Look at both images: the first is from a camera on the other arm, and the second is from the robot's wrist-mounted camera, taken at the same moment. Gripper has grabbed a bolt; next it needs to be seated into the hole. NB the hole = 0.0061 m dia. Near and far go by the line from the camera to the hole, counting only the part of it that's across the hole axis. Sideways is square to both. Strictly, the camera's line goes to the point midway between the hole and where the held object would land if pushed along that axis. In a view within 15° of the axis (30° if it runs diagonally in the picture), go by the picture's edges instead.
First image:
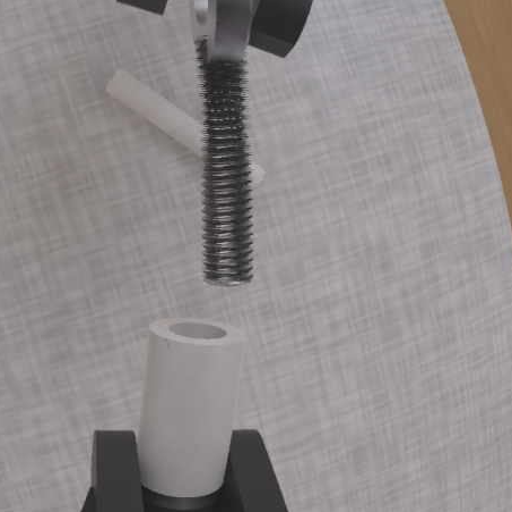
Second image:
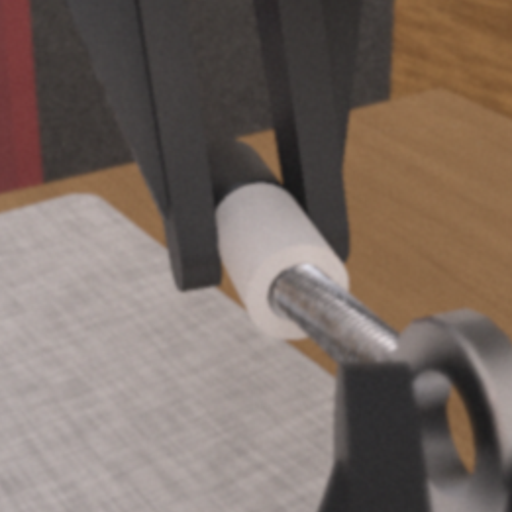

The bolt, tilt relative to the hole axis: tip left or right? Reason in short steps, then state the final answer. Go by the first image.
Tip at (227, 279)
20 mm back along its center line: (221, 61)
If it were straight, that would be at (241, 64)
The difference has a component of 20.2 px left
At about 10.89 px/mm, that's 20.2 / 10.89 = 1.9 mm
Its tail end leans asin(1.9 / 20) = 5° that way, so its tip points right
So: right
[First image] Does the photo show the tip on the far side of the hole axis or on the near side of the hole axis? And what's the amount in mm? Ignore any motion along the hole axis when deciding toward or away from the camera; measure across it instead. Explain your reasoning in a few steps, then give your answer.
The first image: tip at (227, 279), hole at (197, 330)
The second image: tip at (299, 288), hole at (298, 293)
Let g be the gap along the axis, d the offset away from the first image's camera, and s the offset to the right in the first image
s ≈ 2.4 mm
In the first image it looks 5.0 mm out along the axis: 0.97 g + 0.26 d - 0.01 s = 5.0
In the second image it looks 0.3 mm across the axis (right is positive): -0.65 d - 0.76 s = 0.3
Solving: g = 6.1 mm, d = -3.3 mm
So: near side, 3.3 mm
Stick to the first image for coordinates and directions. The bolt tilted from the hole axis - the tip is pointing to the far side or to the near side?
far side
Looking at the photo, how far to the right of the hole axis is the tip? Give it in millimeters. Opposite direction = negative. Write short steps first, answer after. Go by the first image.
Tip at (227, 279), hole at (197, 330)
Gap along the axis ≈ 6.1 mm
Pushed straight in, it lands at (220, 341)
Its miss has a component of 23.9 px right
Scale that way ≈ 10.01 px/mm
Offset = 23.9 / 10.01 = 2.4 mm
So: 2.4
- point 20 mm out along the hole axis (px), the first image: (214, 130)
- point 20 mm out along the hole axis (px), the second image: (368, 404)
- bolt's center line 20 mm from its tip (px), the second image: (407, 383)
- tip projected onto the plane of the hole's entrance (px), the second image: (281, 260)
